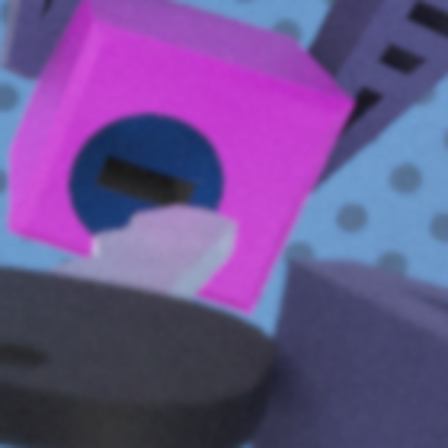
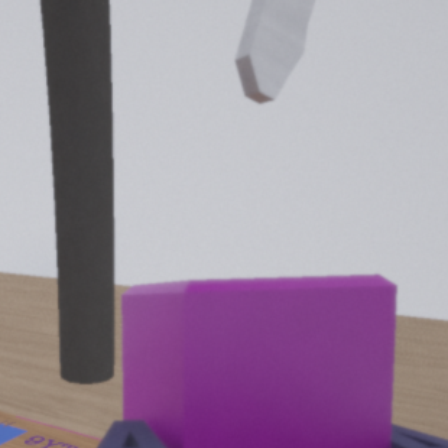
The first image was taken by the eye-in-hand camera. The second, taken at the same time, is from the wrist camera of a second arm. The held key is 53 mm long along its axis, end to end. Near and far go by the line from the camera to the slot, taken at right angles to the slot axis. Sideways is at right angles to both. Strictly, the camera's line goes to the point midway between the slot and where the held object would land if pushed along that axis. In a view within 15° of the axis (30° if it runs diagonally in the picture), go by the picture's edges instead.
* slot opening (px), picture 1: (145, 184)
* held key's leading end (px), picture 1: (189, 222)
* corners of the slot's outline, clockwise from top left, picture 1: (107, 154), (196, 184), (183, 214), (94, 184)
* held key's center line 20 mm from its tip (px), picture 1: (131, 274)
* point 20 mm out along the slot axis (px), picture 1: (164, 250)
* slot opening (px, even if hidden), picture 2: (252, 280)
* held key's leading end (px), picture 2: (259, 98)
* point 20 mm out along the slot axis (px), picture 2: (255, 106)
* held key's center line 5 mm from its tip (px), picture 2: (273, 53)
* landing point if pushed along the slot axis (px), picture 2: (257, 279)
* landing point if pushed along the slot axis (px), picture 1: (167, 159)
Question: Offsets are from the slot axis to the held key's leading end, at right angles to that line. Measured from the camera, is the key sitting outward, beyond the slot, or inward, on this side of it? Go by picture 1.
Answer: Inward
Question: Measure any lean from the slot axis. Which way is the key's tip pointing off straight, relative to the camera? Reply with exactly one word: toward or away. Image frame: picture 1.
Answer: away
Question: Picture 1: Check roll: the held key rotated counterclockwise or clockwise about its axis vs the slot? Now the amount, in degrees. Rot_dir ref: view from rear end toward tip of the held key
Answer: 15 degrees counterclockwise
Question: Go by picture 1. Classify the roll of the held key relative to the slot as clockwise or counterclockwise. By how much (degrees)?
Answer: 15 degrees counterclockwise
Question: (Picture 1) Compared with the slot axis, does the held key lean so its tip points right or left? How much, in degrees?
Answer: 14 degrees right
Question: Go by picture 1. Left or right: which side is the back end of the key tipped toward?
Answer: Left
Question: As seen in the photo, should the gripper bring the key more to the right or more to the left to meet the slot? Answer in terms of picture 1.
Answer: It should bring it more to the left.
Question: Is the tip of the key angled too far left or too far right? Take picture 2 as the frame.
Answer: Too far left
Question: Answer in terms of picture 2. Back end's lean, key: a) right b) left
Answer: a
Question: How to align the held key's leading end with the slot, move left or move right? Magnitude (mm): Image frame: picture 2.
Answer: 0.5 mm left
